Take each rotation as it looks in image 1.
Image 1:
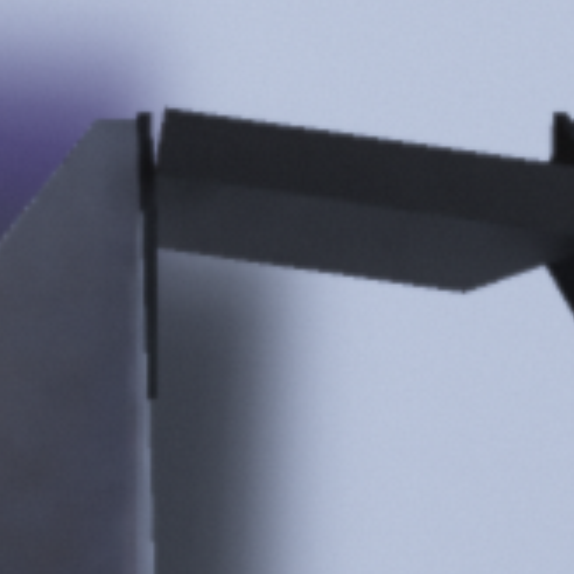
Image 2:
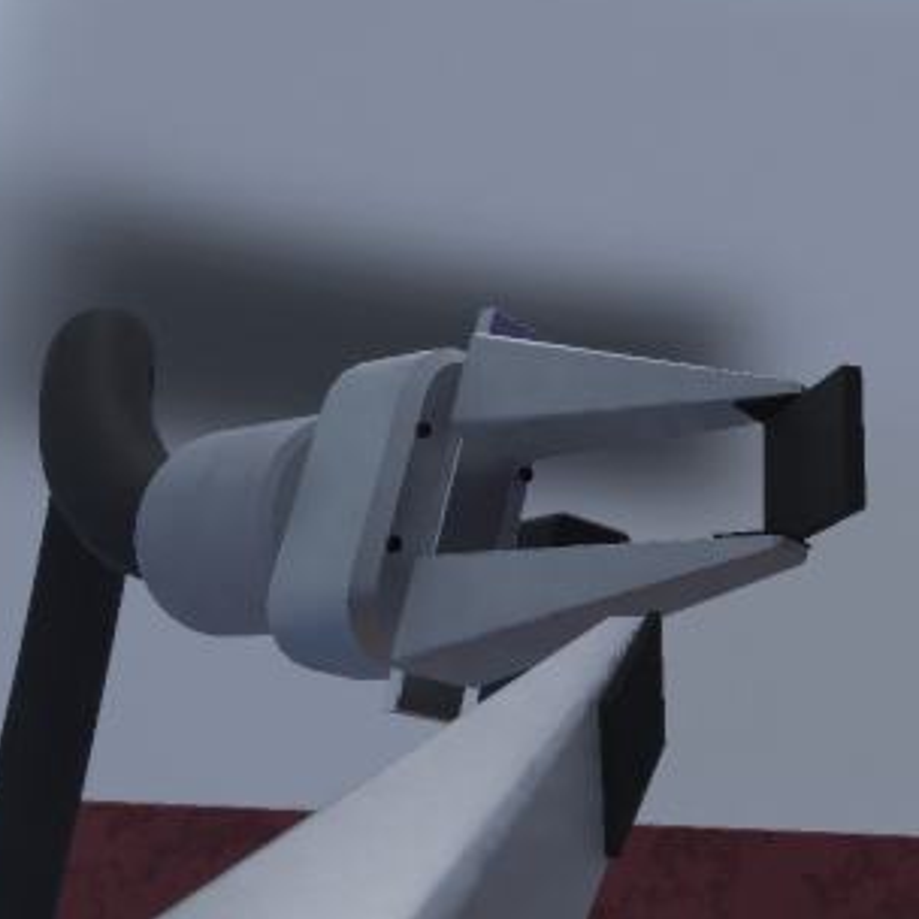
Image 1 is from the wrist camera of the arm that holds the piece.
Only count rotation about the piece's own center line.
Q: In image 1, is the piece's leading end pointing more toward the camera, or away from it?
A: Away

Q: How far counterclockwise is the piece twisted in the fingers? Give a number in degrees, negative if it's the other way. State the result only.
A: -8
